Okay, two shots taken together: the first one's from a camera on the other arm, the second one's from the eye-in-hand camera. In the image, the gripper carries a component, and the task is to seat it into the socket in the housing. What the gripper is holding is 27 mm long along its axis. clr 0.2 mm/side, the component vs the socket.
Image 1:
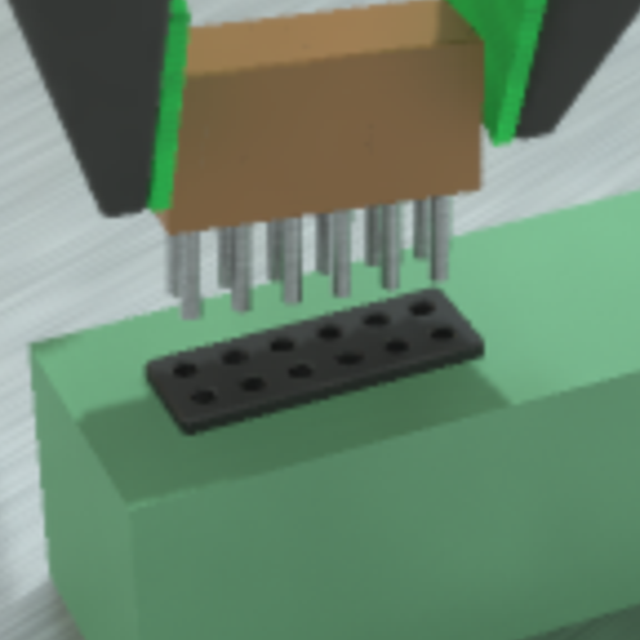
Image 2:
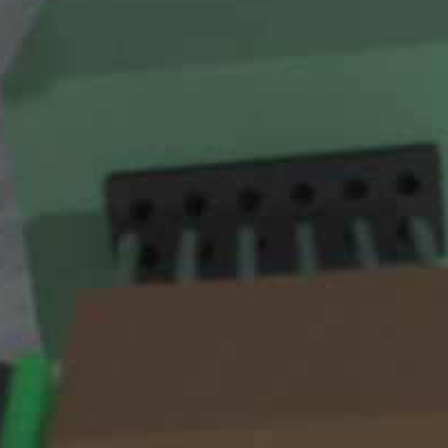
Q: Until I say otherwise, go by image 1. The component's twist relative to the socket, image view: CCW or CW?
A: CW

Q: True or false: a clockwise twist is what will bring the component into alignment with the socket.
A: False

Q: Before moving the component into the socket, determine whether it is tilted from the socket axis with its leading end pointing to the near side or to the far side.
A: near side

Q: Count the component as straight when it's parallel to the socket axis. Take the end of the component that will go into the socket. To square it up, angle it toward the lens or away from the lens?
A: Away from the lens

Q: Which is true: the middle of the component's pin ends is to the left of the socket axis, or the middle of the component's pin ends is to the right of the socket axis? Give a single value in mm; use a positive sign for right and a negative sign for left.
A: -0.4

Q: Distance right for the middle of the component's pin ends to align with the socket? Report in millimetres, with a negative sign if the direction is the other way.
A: 0.4

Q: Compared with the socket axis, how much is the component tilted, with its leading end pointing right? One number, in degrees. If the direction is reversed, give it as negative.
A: -2

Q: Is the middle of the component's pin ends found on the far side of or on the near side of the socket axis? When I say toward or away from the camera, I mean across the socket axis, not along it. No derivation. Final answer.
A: far side

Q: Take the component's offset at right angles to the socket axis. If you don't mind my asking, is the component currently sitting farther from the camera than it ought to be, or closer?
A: farther
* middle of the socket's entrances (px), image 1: (315, 350)
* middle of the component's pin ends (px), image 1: (308, 285)
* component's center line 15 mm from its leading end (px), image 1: (309, 146)
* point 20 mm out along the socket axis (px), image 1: (308, 175)
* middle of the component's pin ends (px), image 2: (275, 262)
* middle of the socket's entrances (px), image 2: (277, 223)
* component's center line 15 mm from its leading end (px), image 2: (285, 379)
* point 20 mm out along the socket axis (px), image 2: (275, 382)
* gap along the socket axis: 7.1 mm
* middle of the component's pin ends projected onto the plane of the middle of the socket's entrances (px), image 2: (276, 214)
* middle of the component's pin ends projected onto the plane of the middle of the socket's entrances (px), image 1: (311, 345)

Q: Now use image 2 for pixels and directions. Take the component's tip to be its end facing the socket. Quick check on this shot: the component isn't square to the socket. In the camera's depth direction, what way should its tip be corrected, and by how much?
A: Toward the camera, 4°

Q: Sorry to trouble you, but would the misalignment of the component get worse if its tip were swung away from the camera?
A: Yes
